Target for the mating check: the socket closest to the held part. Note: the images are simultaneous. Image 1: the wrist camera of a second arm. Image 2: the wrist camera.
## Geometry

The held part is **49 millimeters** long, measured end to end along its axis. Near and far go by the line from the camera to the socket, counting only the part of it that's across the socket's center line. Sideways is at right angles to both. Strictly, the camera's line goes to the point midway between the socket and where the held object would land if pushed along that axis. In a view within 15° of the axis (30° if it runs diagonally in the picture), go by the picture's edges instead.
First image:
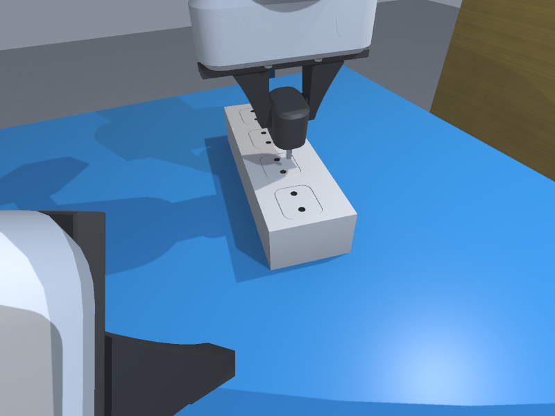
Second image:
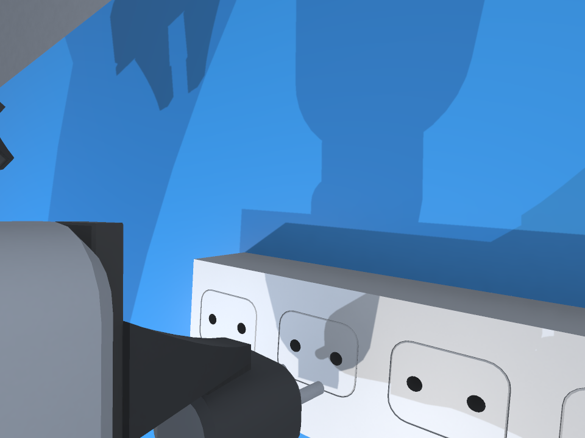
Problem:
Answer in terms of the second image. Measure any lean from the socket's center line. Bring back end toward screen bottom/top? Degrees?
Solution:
Toward screen bottom, 10°
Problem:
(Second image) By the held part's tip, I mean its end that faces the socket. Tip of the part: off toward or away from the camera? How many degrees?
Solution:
Toward, 9°
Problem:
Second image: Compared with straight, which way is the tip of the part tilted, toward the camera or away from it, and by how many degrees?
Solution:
Toward the camera, 9°
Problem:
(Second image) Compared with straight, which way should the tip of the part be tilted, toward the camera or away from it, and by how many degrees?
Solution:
Away from the camera, 9°
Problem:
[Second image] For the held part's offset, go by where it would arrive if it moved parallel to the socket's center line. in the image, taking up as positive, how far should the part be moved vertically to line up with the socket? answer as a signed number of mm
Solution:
+4.7 mm
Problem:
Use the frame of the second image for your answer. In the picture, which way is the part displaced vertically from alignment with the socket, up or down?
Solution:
Down
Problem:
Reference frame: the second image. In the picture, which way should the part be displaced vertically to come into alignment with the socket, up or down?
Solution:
Up
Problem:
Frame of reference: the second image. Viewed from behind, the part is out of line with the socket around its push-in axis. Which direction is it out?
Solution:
Counterclockwise
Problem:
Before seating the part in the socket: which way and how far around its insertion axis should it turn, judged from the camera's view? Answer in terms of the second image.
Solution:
clockwise 3°
